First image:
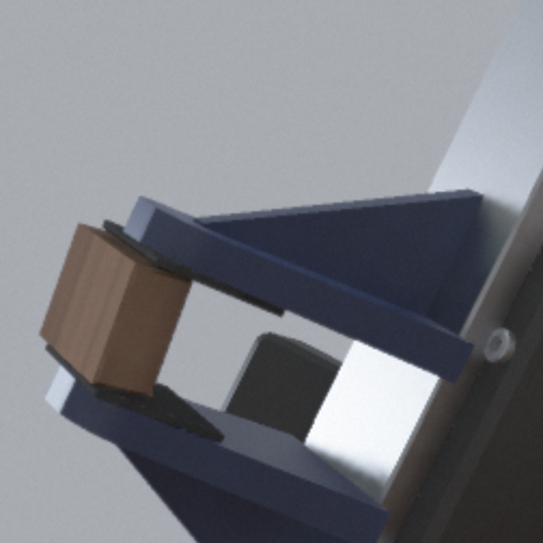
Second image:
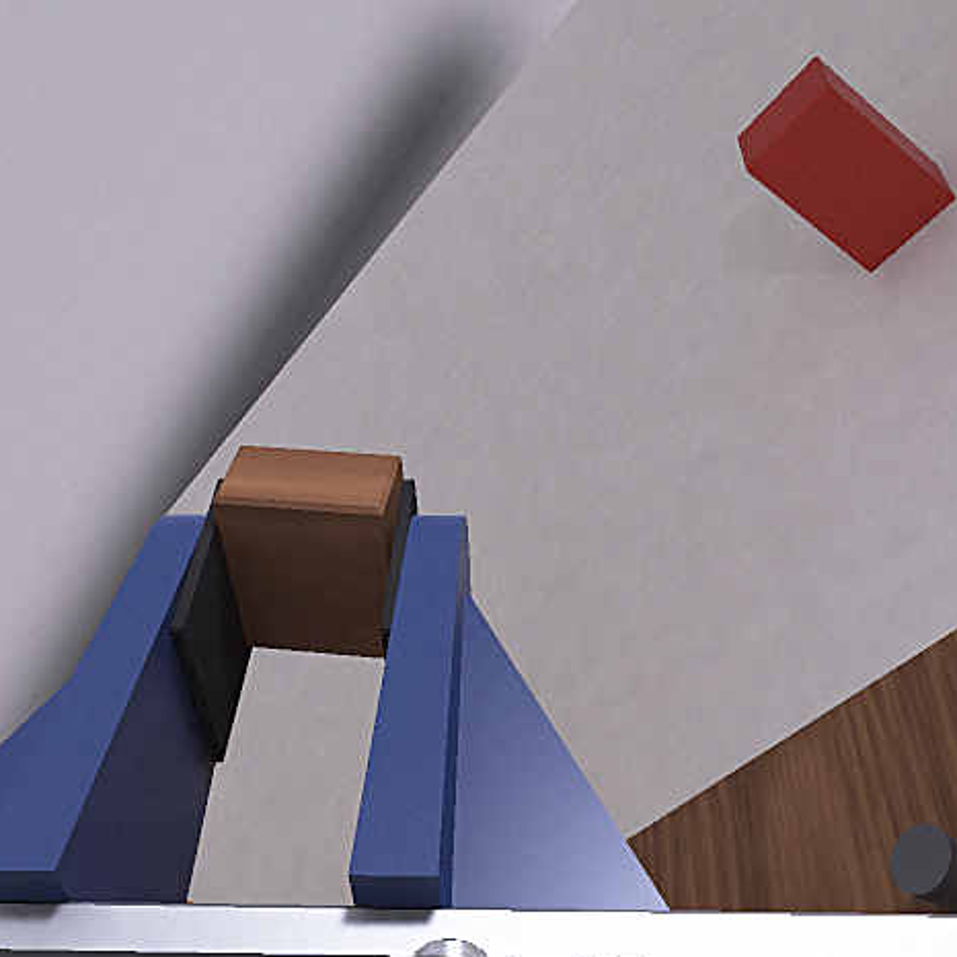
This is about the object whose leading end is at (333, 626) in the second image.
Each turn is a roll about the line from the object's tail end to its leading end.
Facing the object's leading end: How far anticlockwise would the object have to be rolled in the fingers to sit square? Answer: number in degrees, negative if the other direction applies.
-6

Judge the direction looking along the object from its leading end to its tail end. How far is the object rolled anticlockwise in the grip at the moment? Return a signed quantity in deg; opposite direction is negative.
6

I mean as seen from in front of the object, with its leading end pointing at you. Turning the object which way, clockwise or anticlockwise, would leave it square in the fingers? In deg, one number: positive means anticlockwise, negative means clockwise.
-6

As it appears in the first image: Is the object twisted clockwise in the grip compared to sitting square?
No
